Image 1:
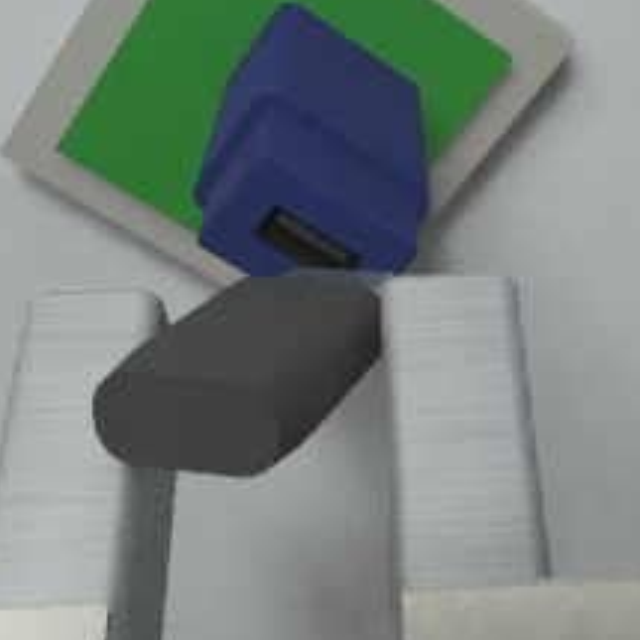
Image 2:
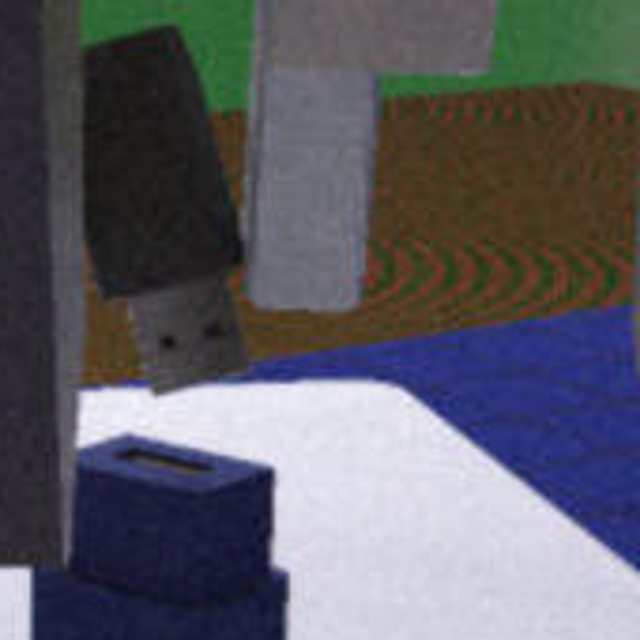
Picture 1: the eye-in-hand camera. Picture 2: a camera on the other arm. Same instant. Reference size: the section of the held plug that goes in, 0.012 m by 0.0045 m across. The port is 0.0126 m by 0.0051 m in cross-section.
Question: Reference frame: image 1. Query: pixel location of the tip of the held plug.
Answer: [343, 288]
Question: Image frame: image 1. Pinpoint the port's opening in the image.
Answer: [307, 247]
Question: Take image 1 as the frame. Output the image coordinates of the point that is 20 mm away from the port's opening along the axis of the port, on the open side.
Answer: [298, 337]
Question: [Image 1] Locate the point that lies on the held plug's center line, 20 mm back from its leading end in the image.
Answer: [278, 343]
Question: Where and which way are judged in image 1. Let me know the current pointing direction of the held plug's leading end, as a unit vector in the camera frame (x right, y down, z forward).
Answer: [0.27, -0.26, 0.93]
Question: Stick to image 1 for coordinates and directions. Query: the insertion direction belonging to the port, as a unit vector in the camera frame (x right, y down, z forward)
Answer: [-0.02, -0.49, 0.87]
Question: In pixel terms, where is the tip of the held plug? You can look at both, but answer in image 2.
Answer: [202, 385]
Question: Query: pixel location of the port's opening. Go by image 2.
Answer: [162, 461]
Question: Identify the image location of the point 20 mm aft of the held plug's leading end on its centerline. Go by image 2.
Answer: [157, 217]
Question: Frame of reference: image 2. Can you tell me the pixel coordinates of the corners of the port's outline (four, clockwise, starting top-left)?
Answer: [106, 456], [133, 447], [219, 467], [193, 476]
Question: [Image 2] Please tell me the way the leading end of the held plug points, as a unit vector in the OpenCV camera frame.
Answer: [0.26, 0.97, -0.03]
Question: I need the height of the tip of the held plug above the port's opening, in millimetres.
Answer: 9.4
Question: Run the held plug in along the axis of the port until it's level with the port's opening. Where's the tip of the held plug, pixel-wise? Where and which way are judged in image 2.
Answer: [200, 463]
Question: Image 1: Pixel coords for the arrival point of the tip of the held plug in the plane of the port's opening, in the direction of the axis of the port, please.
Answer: [344, 248]
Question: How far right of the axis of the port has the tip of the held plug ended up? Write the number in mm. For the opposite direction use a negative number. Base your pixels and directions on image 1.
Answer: 4.4
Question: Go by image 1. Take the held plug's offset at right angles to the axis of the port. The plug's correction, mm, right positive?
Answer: -4.4 mm
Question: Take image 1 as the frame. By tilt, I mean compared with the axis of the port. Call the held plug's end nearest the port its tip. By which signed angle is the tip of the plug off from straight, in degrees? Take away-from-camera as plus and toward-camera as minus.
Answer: +13°
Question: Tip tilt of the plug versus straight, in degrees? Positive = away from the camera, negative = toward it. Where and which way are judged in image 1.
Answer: +13°
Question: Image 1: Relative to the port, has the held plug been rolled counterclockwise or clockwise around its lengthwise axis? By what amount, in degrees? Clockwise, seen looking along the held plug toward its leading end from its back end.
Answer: 38 degrees counterclockwise
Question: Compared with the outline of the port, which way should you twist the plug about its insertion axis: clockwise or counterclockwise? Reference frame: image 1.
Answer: Twist it clockwise.
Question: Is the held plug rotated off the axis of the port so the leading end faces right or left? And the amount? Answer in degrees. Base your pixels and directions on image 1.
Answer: 18 degrees right
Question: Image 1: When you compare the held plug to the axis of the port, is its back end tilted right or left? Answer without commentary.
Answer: Left
